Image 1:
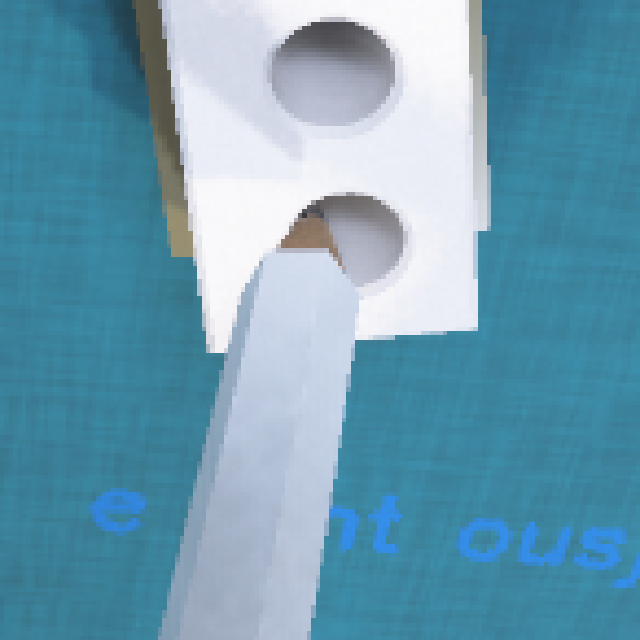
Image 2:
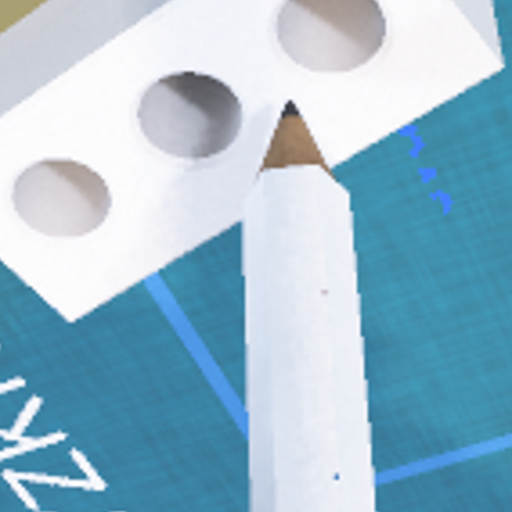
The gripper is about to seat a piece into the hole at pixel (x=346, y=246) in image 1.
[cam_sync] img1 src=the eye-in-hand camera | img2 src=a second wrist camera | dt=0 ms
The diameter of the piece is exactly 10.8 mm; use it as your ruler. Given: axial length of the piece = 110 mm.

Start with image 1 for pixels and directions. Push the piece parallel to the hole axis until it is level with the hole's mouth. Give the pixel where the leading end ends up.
[313, 186]

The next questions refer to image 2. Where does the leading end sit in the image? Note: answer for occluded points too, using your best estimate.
[290, 104]

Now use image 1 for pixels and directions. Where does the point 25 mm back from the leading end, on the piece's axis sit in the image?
[287, 364]

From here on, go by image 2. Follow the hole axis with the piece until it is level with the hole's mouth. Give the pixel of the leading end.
[290, 84]

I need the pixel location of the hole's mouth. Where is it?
[331, 32]

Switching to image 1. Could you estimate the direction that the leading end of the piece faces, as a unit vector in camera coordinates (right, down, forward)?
[0.21, -0.61, 0.77]

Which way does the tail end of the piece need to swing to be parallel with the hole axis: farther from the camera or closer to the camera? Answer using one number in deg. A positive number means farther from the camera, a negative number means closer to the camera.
+3

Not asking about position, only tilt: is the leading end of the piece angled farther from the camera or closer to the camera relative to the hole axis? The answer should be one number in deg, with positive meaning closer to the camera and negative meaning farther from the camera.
-3

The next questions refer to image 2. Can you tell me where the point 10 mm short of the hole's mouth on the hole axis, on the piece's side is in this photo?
[332, 81]

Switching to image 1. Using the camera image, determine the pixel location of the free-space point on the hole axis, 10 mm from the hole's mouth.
[354, 307]

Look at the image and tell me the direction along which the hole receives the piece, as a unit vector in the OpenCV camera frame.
[0.05, -0.64, 0.76]

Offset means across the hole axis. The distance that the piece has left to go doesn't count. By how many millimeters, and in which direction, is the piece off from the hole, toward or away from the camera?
8 mm toward the camera

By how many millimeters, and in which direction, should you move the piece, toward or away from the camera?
8 mm away from the camera

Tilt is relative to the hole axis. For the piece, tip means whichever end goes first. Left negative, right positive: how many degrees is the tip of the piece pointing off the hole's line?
9°

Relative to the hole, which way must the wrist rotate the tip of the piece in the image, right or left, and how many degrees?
Left, 9 degrees

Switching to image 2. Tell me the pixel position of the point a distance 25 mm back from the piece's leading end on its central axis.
[300, 277]

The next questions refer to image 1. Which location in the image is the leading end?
[316, 210]
